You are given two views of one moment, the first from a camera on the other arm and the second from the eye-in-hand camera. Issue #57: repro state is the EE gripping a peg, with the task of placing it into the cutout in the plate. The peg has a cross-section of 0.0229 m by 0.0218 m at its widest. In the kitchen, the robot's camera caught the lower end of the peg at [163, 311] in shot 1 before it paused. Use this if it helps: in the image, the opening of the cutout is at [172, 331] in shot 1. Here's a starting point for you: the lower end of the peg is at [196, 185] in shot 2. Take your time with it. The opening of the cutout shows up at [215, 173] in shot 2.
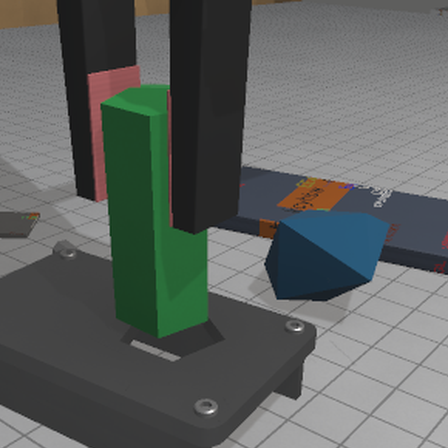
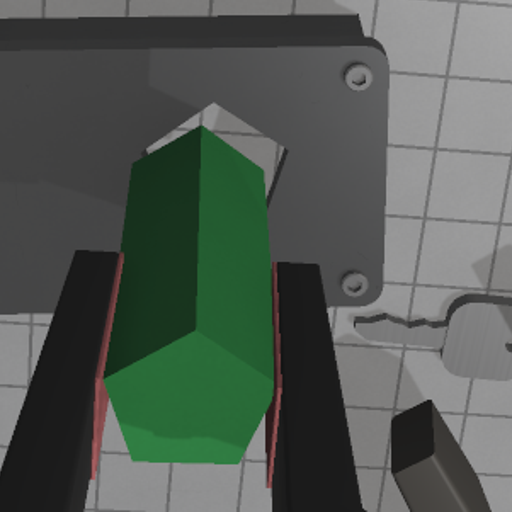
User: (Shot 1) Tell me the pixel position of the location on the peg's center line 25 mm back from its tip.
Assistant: [160, 222]
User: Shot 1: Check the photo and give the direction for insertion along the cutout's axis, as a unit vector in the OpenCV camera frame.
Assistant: [-0.03, 0.90, 0.44]
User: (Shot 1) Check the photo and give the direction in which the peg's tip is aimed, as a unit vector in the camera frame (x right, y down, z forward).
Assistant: [-0.02, 0.87, 0.50]
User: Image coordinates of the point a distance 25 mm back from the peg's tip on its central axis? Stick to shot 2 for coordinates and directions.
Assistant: [194, 271]
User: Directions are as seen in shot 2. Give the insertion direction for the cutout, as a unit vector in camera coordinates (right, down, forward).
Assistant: [-0.04, -0.32, 0.95]
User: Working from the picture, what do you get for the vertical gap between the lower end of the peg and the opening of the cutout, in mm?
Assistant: 4.8
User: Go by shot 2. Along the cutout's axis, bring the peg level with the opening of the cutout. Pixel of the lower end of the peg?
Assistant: [198, 172]
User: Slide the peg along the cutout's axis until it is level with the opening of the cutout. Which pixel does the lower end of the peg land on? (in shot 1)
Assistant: [163, 327]
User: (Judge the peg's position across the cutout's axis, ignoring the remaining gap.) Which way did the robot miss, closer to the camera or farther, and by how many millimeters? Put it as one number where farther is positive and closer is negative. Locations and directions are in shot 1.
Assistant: +2.0 mm
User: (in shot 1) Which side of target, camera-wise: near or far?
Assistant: Far.
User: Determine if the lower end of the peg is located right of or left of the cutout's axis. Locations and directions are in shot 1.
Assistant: left
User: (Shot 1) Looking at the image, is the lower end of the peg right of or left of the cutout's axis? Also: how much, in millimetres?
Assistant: 2.3 mm left
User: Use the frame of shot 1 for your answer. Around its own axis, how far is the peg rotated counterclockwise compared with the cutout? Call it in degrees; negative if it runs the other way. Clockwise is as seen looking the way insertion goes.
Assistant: -5
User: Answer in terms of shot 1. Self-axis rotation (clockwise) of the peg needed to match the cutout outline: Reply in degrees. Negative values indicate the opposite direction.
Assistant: -5
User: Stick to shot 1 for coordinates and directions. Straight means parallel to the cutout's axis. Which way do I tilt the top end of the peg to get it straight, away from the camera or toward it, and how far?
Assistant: Away from the camera, 3 degrees
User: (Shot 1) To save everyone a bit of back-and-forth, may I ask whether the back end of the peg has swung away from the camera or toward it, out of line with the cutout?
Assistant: Toward
